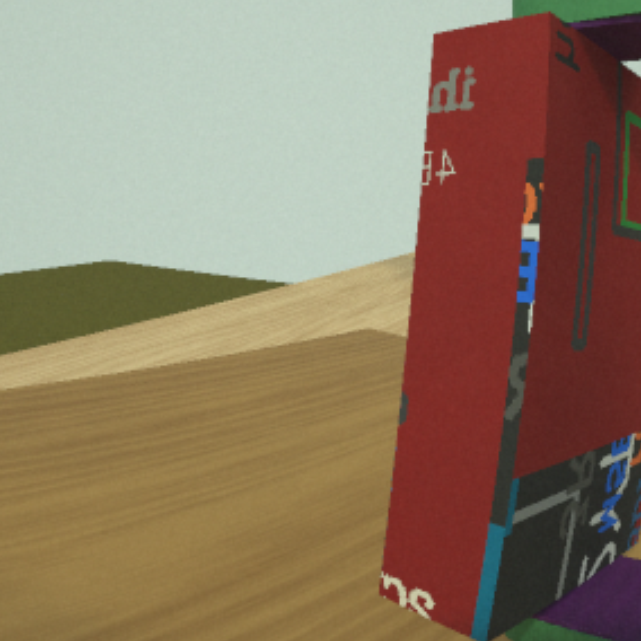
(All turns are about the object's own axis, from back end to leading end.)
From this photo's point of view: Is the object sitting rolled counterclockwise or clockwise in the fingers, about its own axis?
clockwise
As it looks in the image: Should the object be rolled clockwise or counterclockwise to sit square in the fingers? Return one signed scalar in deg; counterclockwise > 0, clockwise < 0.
7.6
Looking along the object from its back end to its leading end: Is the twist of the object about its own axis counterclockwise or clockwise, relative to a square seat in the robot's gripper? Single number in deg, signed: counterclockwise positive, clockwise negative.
-7.6
